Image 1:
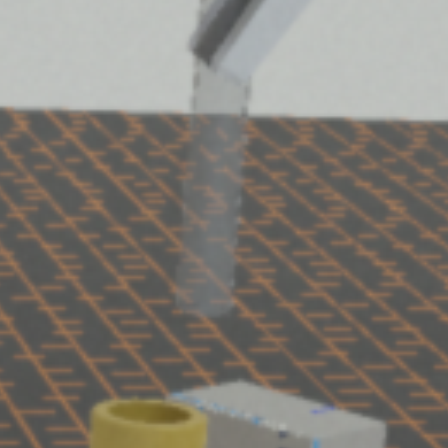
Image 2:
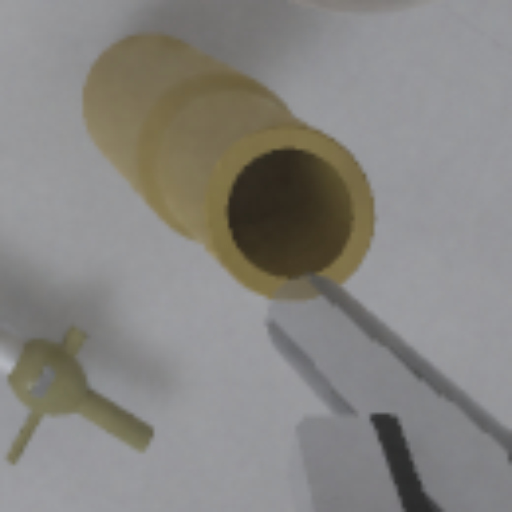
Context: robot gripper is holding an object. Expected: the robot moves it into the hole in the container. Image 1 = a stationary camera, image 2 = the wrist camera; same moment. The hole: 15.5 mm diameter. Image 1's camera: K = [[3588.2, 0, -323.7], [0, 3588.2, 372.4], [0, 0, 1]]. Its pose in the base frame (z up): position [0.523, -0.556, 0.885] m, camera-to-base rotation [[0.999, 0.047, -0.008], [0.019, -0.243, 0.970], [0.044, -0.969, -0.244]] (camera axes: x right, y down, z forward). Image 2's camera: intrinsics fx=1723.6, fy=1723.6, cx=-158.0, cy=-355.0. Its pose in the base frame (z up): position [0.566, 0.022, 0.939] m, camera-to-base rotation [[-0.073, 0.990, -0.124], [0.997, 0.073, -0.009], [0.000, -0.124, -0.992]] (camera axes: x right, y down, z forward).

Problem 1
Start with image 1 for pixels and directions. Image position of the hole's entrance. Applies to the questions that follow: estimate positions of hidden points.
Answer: [149, 412]

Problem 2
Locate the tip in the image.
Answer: [203, 310]

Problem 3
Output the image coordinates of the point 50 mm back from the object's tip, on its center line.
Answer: [225, 35]

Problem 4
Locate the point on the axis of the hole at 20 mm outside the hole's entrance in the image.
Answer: [158, 306]

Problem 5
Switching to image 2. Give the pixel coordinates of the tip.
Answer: [312, 321]

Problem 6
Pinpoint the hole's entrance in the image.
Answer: [290, 213]

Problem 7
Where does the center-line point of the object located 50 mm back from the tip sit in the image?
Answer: [478, 484]

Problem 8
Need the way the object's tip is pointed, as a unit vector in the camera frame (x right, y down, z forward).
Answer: [0.00, 0.12, 0.99]

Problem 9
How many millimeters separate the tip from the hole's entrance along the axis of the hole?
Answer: 20.3 mm

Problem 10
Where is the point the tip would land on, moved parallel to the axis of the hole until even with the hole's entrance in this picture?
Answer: [267, 277]

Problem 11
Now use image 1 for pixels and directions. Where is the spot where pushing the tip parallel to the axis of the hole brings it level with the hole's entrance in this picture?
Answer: [194, 418]

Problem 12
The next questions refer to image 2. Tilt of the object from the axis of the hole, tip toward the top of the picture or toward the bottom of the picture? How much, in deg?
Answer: 0°

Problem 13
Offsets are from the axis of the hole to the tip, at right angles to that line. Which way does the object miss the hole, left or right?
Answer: left

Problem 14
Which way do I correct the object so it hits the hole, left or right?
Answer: right

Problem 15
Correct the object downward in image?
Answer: No
